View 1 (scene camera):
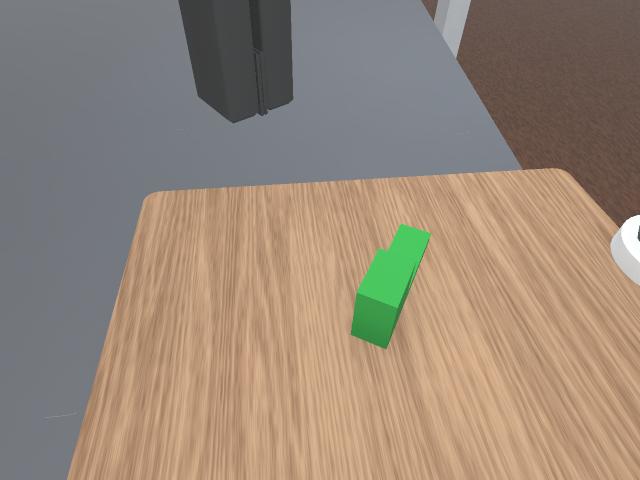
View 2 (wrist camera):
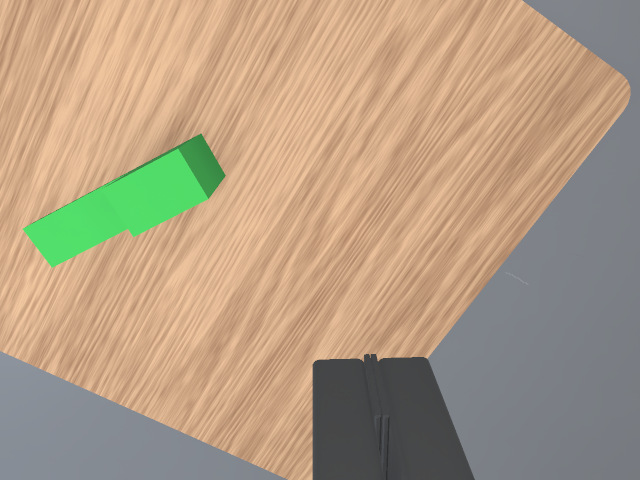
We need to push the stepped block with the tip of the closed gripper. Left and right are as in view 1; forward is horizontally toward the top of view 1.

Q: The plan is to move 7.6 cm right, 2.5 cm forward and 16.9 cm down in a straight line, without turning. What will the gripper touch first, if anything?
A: The stepped block
